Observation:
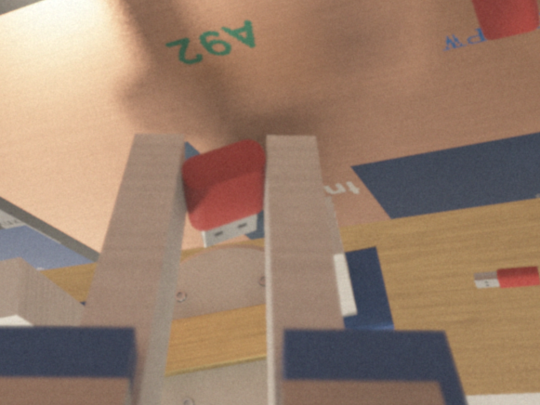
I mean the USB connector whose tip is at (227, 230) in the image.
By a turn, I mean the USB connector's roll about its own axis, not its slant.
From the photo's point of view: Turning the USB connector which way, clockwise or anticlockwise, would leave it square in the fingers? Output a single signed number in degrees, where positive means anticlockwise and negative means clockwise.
-21
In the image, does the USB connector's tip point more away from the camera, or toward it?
Away
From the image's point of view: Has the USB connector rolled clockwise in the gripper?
No
